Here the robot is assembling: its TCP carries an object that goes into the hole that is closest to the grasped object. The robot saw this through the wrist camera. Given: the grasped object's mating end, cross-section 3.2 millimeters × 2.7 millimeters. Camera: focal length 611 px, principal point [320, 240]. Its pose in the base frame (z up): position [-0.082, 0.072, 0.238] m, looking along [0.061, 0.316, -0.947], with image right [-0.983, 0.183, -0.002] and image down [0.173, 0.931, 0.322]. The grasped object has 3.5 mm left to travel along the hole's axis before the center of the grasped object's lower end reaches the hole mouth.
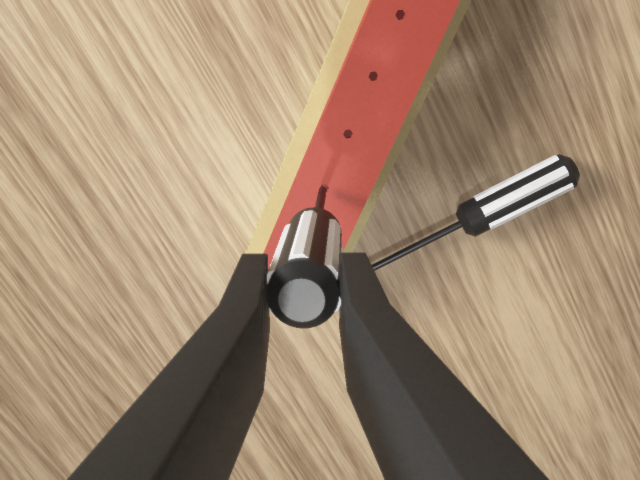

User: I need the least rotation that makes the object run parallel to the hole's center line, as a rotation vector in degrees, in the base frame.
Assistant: [-2, -2, 0]
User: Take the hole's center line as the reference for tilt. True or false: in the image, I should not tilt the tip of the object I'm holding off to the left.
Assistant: False
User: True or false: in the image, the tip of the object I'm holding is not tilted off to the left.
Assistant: True
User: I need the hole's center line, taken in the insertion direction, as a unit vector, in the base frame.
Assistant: [0.00, 0.00, -1.00]
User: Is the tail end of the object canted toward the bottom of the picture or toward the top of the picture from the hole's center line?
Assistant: up
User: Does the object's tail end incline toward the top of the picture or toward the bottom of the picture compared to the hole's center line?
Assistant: up
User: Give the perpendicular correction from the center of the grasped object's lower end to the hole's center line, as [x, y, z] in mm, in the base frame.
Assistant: [-0.5, 0.4, 0.0]
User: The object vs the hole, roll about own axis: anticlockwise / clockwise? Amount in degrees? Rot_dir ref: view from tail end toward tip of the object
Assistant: Unclear from this view: probably between 2° anticlockwise and 32° anticlockwise. A closer look or another angle would help.
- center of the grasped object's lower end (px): [322, 190]
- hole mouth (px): [324, 188]
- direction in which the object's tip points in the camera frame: [0.05, -0.29, 0.95]
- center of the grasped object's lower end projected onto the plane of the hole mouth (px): [322, 187]
